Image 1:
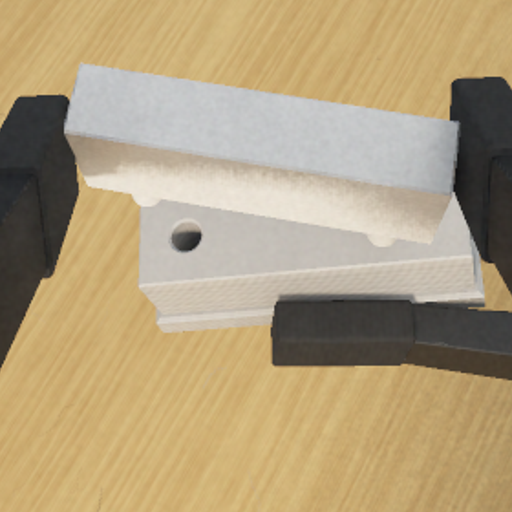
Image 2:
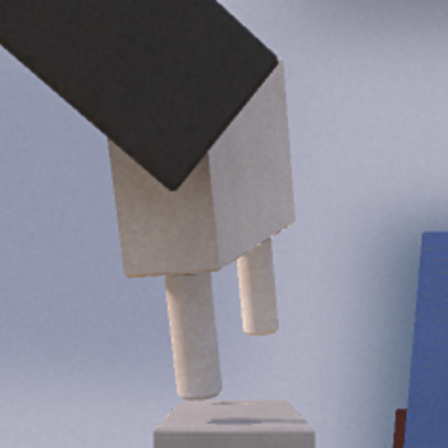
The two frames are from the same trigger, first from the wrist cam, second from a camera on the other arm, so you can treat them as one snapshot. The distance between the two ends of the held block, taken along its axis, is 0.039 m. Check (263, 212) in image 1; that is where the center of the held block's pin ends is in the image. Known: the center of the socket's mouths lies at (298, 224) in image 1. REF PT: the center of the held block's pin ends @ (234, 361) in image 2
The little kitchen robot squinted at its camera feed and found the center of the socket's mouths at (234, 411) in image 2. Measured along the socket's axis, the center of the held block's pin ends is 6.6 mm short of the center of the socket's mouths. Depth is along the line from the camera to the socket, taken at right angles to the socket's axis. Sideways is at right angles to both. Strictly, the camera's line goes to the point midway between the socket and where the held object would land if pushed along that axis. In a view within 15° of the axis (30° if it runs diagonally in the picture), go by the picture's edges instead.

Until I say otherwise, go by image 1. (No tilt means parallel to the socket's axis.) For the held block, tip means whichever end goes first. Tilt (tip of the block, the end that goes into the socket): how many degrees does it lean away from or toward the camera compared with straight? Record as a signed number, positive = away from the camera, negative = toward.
9°
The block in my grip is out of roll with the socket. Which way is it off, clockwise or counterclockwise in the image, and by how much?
Clockwise, by 12°.
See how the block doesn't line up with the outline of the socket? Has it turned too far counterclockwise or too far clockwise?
clockwise
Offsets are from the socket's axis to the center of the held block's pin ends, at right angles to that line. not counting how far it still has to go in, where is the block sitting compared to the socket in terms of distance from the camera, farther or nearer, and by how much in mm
farther, 1.8 mm
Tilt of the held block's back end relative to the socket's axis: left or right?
right
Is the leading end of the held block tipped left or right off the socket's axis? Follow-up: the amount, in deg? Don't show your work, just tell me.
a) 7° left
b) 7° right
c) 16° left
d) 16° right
a
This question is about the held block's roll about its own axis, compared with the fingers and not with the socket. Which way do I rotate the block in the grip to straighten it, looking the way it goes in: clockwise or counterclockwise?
counterclockwise
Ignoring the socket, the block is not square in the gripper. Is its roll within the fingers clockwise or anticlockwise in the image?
Clockwise
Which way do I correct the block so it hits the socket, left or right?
right
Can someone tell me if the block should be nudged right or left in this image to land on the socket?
It should be nudged right.
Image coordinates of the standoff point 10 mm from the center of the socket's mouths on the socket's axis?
(288, 202)
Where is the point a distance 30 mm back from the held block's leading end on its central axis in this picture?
(261, 150)
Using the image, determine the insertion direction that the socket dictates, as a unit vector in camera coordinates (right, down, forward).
[0.22, 0.46, 0.86]
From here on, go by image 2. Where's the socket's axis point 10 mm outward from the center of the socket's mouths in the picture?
(234, 336)
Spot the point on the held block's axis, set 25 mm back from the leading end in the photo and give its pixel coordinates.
(216, 171)
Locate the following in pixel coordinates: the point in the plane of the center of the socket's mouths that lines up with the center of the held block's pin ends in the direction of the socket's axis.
(234, 409)
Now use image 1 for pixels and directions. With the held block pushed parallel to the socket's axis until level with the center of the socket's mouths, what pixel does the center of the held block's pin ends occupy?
(270, 226)
